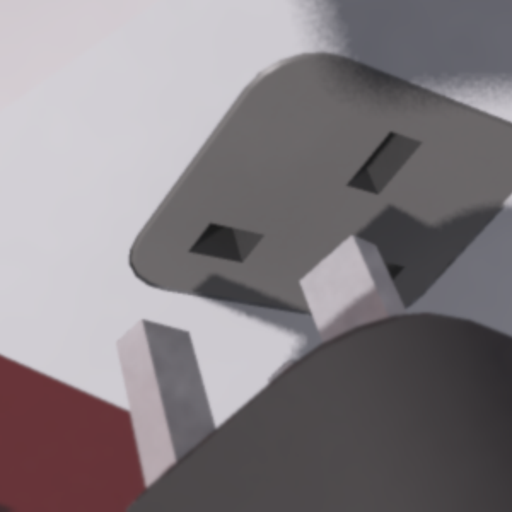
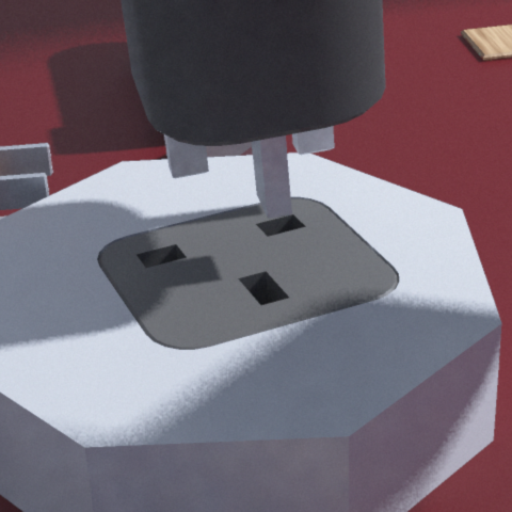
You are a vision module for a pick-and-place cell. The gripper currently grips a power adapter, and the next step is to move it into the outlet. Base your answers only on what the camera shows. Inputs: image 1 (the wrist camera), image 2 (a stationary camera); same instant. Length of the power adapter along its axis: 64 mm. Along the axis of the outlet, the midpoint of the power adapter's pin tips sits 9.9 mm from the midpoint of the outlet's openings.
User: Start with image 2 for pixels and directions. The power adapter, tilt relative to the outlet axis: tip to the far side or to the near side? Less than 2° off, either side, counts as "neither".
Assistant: neither
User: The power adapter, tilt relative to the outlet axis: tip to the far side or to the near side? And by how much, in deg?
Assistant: far side, 1.3°
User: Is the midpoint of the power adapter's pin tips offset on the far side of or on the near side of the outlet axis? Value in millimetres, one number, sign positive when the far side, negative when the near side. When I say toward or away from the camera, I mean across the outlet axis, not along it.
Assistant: 9.1
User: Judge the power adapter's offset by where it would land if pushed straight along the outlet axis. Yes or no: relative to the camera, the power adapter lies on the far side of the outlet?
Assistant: Yes
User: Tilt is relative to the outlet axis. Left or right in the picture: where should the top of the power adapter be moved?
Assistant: Right
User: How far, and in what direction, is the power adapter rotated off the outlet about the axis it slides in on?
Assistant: 11.8 degrees clockwise
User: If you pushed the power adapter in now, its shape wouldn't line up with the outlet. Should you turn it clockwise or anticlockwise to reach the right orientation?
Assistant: Turn it anticlockwise.
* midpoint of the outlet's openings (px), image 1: [348, 207]
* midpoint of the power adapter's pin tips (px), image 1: [288, 301]
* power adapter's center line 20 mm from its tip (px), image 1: [348, 465]
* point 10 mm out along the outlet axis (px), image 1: [373, 271]
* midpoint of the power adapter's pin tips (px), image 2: [264, 185]
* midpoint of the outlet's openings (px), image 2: [244, 266]
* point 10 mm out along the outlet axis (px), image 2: [241, 212]
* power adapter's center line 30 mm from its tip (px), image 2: [247, 14]
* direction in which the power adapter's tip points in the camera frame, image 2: [0.11, 0.84, 0.53]
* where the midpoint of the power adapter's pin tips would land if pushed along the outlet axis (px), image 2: [266, 237]
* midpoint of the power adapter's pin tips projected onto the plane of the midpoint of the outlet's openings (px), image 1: [267, 235]
